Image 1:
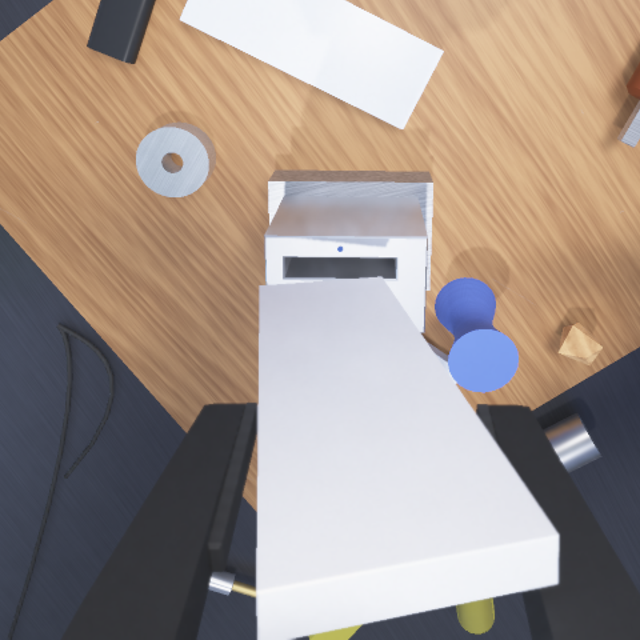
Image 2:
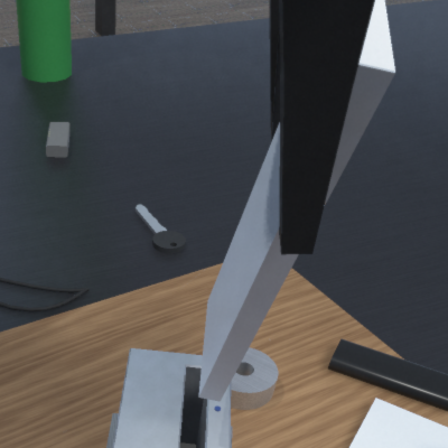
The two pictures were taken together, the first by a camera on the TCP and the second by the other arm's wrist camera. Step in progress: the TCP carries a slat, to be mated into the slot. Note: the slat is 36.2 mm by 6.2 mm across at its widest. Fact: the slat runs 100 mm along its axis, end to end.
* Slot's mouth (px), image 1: [340, 268]
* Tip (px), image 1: [322, 291]
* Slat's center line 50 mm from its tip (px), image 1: [348, 375]
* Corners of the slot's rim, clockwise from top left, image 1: [284, 257], [396, 258], [396, 279], [284, 278]
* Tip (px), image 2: [213, 349]
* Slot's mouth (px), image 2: [195, 406]
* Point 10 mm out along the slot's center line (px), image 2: [198, 384]
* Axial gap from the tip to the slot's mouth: 20.9 mm
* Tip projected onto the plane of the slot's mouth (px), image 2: [205, 398]
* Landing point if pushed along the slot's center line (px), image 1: [327, 260]
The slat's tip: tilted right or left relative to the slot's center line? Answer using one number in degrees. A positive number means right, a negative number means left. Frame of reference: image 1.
-10
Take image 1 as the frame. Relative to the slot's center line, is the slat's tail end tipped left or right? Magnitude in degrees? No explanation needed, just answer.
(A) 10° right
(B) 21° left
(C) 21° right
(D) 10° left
A
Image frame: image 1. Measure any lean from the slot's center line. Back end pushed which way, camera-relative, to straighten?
Away from the camera.
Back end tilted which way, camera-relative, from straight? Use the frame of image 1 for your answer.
Toward the camera.
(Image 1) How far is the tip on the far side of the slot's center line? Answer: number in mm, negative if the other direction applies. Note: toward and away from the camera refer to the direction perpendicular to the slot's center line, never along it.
-2.4
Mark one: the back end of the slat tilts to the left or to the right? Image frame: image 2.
right
